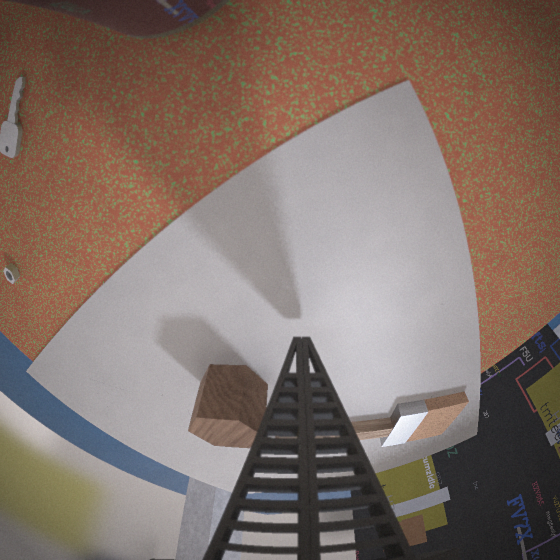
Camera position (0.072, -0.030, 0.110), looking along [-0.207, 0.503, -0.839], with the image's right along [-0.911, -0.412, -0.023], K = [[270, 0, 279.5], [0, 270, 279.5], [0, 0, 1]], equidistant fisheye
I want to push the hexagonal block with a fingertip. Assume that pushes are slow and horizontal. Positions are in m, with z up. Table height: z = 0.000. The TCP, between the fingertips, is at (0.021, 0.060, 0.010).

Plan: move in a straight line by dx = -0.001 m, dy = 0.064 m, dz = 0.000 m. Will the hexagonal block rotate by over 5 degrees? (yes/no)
yes

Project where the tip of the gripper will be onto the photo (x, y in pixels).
(259, 398)

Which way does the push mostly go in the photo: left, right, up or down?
down
